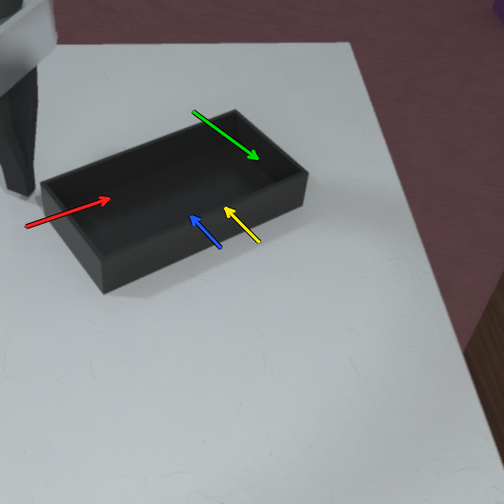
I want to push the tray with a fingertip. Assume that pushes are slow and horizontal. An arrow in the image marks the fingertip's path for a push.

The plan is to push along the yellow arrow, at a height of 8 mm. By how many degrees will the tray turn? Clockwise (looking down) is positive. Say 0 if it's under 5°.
-16
